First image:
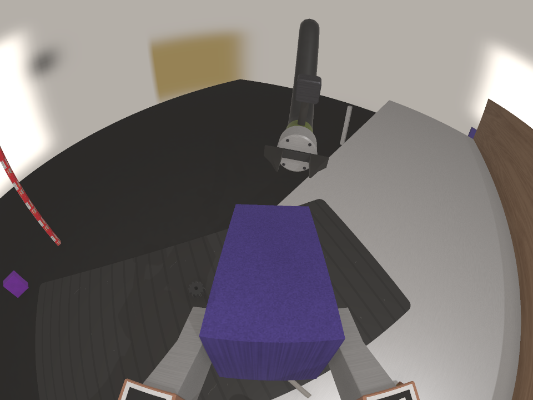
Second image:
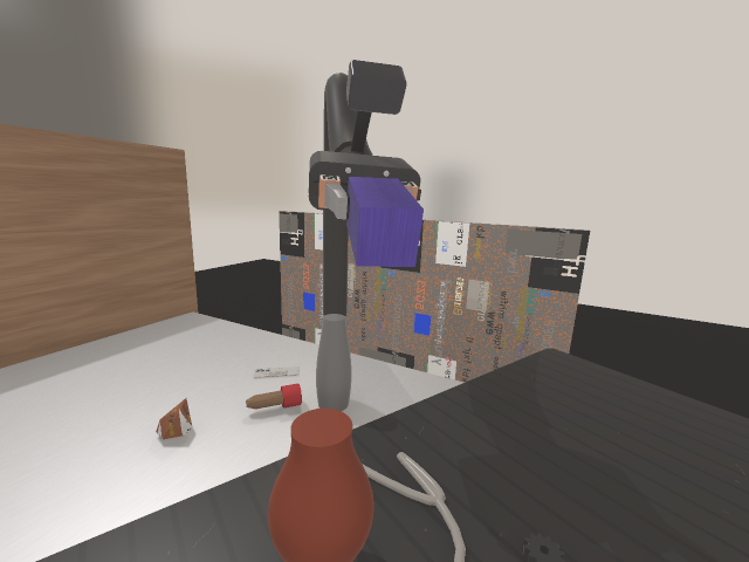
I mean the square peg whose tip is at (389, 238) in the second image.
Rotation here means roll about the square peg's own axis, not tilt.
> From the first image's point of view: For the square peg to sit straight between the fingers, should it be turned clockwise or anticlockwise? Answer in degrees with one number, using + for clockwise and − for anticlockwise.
-2
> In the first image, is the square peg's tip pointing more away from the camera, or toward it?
away
